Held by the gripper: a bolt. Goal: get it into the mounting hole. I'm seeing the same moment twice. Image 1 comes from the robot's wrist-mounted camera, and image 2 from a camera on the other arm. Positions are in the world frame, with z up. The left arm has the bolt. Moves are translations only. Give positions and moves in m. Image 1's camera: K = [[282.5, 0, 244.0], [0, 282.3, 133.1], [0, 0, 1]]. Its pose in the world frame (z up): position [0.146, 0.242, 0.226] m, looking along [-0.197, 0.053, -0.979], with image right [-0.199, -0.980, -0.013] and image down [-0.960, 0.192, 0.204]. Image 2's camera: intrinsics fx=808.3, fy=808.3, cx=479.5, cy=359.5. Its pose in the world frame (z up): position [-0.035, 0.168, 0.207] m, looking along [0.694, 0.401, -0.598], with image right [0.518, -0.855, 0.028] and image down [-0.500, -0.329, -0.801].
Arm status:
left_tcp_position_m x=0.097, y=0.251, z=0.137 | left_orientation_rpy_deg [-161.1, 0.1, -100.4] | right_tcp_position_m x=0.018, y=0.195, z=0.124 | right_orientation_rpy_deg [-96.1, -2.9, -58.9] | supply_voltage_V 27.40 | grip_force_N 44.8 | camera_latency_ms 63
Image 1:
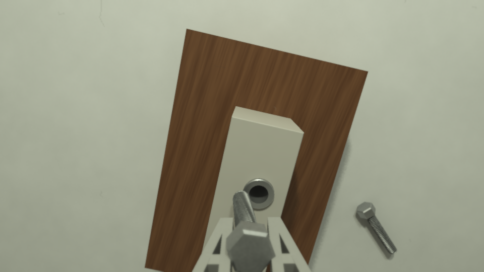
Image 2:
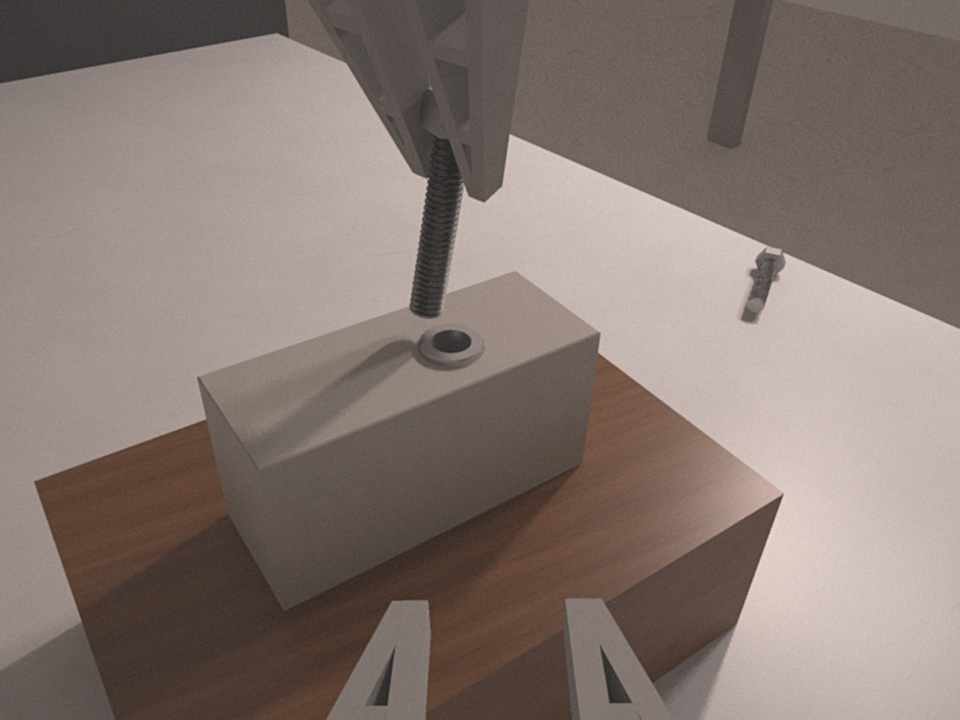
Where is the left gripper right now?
x=0.097, y=0.251, z=0.137

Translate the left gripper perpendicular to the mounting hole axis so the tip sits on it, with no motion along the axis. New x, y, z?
x=0.095, y=0.243, z=0.137

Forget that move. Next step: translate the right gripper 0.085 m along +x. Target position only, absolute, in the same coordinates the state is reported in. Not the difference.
x=0.103, y=0.195, z=0.124
